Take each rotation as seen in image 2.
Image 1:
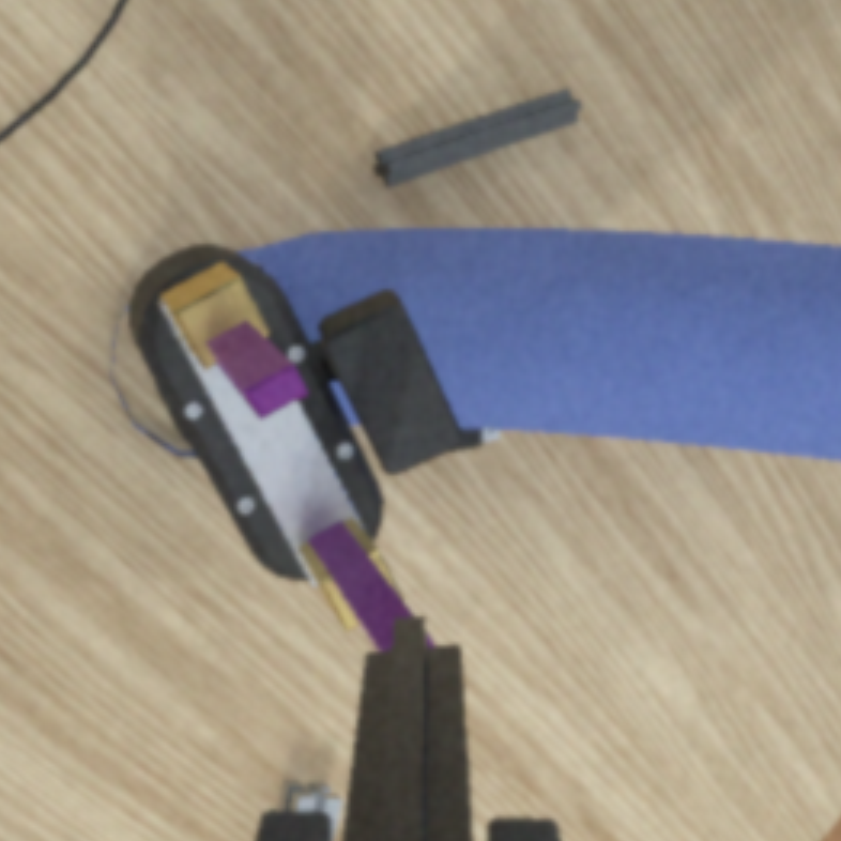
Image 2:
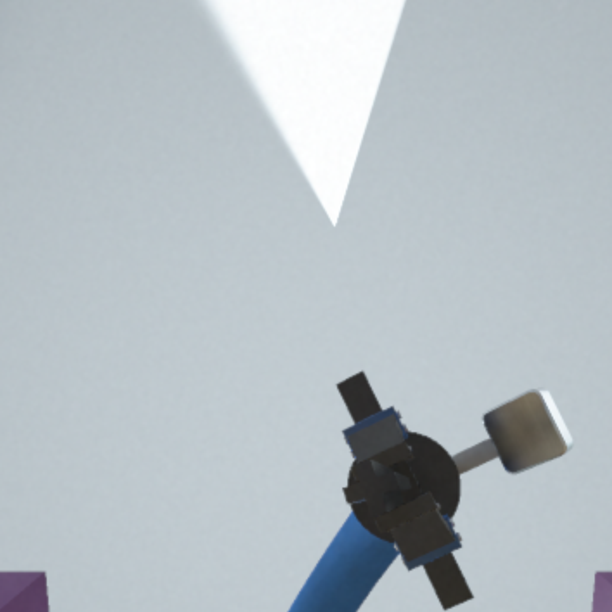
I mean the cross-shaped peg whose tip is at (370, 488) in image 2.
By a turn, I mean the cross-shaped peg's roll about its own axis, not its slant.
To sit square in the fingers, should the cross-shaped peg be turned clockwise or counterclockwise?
counterclockwise
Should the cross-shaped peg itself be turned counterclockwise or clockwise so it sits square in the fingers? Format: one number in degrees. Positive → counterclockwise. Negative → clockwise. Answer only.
8
